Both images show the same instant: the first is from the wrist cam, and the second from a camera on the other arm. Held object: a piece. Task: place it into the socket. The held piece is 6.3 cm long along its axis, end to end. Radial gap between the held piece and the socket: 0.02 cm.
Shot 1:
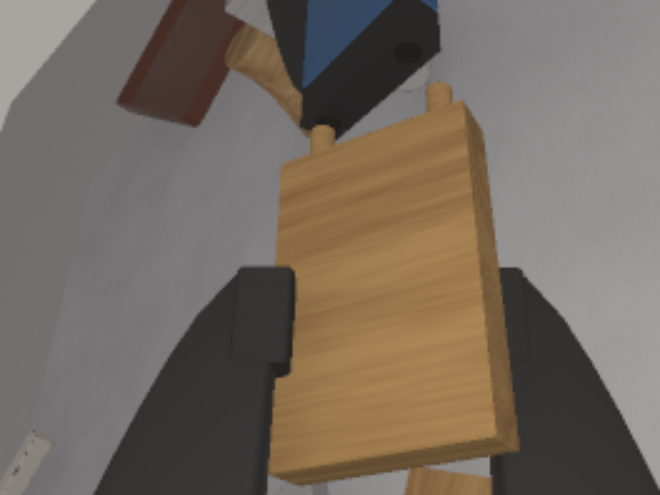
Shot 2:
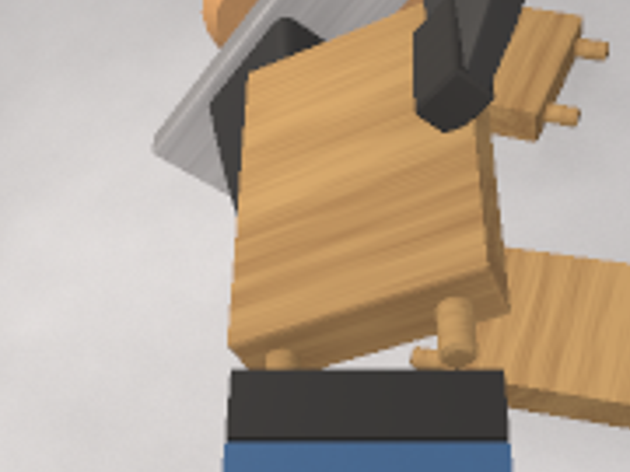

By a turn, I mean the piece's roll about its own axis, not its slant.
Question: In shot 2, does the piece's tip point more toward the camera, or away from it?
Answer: toward

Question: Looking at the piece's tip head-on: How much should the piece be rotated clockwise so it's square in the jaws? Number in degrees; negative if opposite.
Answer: -28

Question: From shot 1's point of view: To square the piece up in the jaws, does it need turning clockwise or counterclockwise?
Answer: clockwise
